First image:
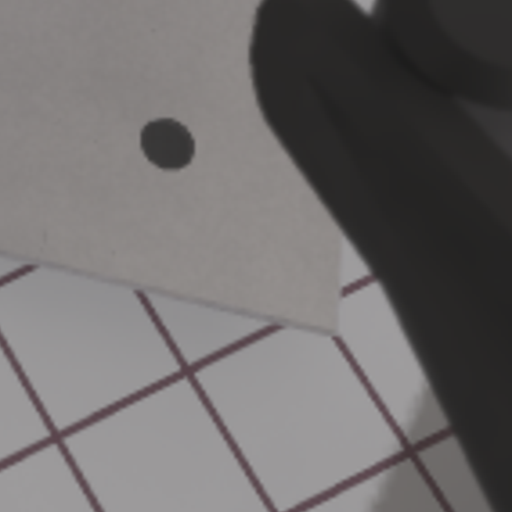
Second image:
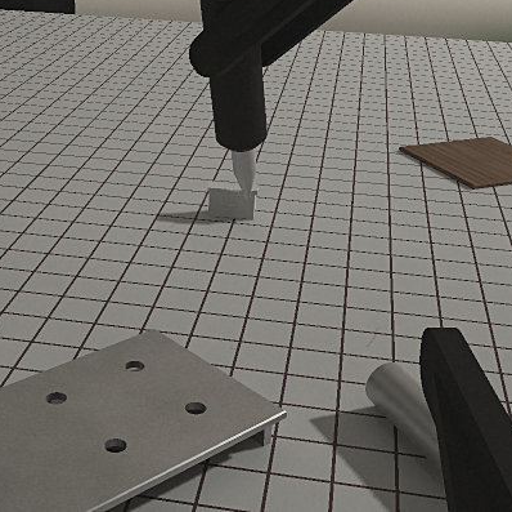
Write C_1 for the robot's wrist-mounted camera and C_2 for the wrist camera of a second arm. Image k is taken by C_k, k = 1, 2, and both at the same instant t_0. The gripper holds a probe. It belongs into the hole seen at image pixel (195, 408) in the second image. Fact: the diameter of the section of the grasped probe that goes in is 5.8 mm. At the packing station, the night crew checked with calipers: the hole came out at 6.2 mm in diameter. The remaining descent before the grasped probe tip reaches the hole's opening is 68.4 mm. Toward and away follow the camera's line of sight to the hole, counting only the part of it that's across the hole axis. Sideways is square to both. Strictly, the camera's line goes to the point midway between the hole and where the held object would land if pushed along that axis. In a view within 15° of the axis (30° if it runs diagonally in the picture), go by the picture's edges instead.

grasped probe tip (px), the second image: (247, 198)
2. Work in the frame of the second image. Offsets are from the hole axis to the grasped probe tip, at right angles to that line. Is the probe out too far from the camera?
No
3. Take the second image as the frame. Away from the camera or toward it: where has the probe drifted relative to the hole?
Toward it
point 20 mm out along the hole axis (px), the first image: (221, 106)
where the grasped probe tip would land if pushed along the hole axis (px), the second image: (235, 431)
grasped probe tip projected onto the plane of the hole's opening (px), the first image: (167, 276)
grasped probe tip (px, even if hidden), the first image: (412, 158)
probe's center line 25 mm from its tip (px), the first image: (446, 103)
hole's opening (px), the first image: (167, 143)
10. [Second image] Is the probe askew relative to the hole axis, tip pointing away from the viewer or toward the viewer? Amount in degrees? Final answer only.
15° away
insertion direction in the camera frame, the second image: [-0.03, 0.94, 0.33]
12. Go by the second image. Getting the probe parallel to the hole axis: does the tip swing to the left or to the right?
left
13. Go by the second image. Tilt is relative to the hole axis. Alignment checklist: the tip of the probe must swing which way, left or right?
left
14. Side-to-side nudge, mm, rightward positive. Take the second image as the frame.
-11.3 mm
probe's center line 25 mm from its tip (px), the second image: (239, 113)
